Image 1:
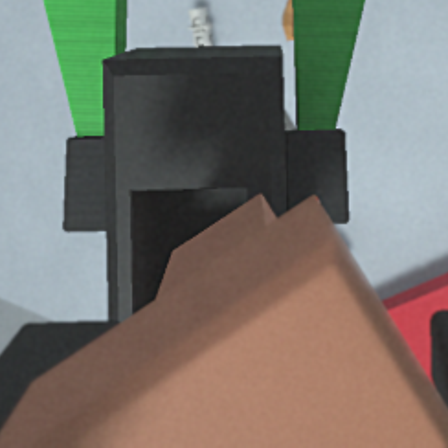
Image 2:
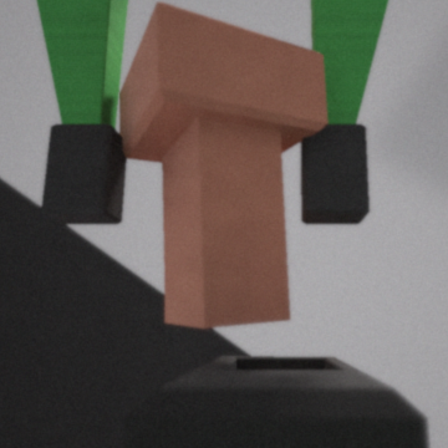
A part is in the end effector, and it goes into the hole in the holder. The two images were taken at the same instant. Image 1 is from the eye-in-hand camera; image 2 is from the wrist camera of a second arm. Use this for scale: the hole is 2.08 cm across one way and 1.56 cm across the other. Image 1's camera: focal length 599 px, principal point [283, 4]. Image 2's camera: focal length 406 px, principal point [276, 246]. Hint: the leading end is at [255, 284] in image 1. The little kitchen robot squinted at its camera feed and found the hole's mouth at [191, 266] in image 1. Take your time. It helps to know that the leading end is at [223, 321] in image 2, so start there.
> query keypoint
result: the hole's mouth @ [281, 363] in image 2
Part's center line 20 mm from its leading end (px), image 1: [260, 366]
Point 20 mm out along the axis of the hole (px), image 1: [165, 352]
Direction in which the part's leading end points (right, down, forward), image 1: [-0.07, 0.08, 0.99]
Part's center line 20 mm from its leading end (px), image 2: [219, 195]
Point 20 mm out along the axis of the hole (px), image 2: [280, 235]
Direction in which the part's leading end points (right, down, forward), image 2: [0.05, 0.99, -0.11]
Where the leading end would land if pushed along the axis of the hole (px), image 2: [222, 363]
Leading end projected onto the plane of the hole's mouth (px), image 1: [256, 262]
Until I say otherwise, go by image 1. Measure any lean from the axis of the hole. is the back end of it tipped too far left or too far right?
right
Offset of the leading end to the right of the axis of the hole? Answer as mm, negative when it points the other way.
8.7
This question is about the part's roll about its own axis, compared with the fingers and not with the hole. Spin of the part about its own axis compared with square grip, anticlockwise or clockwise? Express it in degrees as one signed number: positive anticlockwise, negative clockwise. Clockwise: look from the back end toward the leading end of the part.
31
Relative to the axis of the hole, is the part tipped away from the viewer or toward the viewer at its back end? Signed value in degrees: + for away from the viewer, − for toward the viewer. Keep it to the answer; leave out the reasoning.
-5
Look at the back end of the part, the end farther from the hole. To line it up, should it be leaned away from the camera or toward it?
Away
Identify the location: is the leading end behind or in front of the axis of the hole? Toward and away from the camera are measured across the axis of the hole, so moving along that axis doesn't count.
In front
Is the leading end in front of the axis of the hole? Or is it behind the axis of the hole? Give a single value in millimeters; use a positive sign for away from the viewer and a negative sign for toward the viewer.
-2.0
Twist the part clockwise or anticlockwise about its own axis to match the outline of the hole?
Clockwise
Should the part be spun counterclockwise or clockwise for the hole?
Clockwise
